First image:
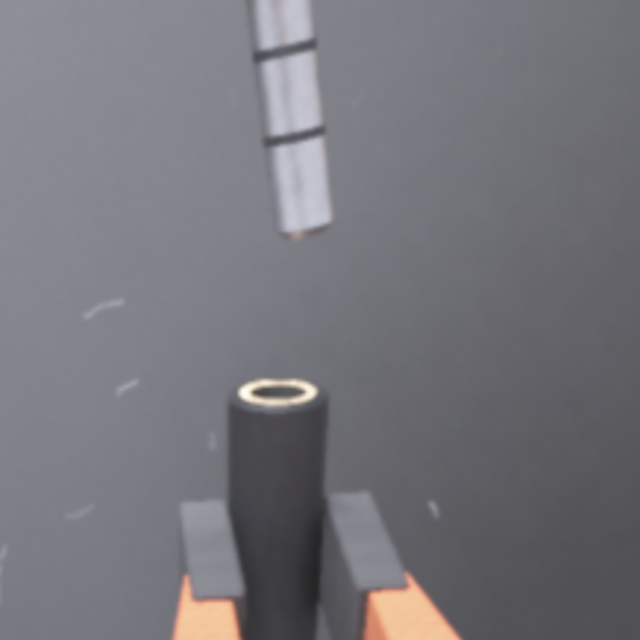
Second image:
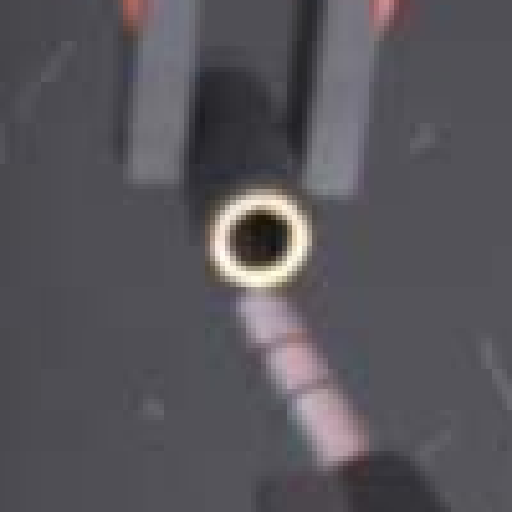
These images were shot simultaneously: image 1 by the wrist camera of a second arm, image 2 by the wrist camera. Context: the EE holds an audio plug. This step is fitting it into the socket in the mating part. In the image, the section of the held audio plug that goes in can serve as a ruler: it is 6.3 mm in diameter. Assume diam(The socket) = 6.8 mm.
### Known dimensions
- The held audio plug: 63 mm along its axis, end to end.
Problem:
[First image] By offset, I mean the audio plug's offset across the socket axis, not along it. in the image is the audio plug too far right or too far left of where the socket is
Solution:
too far right
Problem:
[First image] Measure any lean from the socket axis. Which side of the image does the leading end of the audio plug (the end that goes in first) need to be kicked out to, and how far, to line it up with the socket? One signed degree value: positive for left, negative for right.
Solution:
9°
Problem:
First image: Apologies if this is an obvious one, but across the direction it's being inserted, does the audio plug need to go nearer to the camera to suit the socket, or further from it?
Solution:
nearer
